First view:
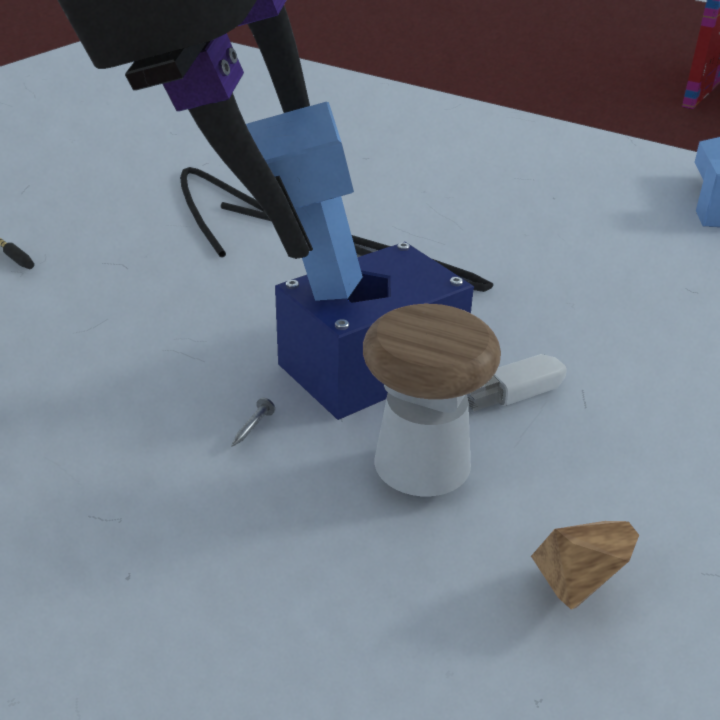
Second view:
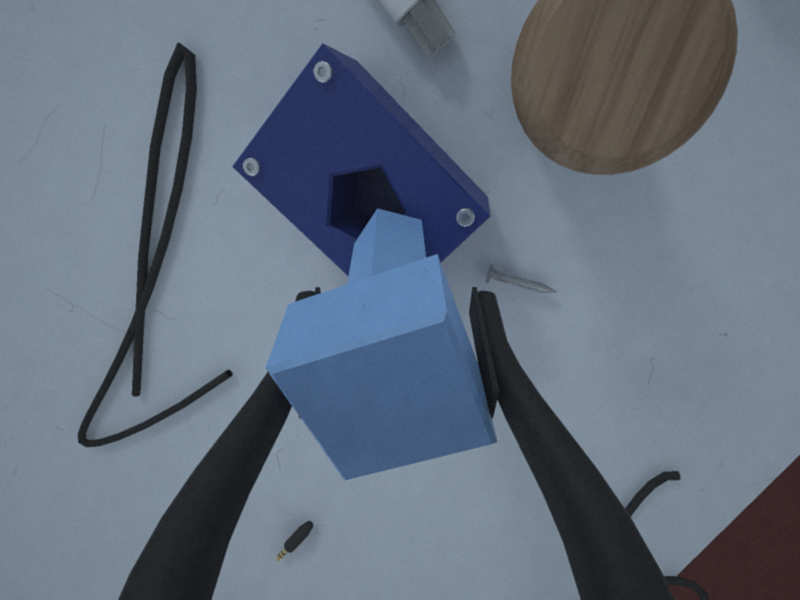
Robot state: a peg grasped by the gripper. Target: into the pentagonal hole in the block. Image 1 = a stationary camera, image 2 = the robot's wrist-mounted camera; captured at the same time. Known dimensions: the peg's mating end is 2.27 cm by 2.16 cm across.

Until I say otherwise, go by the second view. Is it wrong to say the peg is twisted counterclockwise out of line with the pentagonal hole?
Yes
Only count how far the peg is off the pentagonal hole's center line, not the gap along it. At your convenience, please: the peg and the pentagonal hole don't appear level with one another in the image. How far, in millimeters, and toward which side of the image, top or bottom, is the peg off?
Toward the bottom, 10 mm
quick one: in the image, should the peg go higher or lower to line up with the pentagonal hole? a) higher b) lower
a
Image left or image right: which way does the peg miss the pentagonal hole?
Image right
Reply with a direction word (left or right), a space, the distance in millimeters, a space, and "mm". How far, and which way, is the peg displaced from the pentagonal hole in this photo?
right 10 mm
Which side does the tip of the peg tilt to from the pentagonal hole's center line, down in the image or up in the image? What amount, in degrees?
11.4 deg up
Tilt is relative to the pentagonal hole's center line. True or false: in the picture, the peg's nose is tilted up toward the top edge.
True
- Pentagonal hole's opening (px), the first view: (362, 285)
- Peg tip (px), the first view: (335, 284)
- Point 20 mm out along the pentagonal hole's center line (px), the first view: (363, 244)
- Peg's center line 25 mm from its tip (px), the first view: (321, 236)
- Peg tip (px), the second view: (391, 242)
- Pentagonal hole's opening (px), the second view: (363, 206)
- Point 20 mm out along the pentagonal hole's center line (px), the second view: (347, 218)
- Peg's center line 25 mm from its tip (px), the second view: (390, 281)
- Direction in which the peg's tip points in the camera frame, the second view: [0.00, -0.54, 0.84]
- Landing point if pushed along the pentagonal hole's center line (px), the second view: (394, 238)
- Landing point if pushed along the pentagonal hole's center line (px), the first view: (335, 294)
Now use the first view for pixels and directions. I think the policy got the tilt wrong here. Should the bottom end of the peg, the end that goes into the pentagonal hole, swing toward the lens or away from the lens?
toward
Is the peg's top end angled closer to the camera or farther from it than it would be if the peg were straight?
It's angled closer to the camera.
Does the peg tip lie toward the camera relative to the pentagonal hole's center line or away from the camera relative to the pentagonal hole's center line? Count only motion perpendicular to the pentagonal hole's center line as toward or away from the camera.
Toward
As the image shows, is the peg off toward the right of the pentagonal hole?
No
